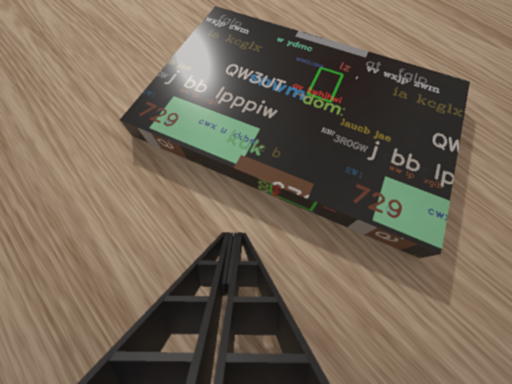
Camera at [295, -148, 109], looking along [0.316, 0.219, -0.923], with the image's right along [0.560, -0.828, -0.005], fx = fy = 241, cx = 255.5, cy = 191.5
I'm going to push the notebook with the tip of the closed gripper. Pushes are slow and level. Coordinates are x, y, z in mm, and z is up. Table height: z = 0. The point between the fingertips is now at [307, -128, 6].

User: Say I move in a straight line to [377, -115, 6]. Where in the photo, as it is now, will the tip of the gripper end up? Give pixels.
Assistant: [292, 116]

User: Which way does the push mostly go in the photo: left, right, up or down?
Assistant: up

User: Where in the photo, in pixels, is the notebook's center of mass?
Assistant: [298, 109]

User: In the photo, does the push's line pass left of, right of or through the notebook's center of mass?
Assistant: Through it

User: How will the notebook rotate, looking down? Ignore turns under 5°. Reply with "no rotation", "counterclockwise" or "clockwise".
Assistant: no rotation

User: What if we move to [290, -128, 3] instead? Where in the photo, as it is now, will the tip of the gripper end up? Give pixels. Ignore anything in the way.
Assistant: [210, 273]
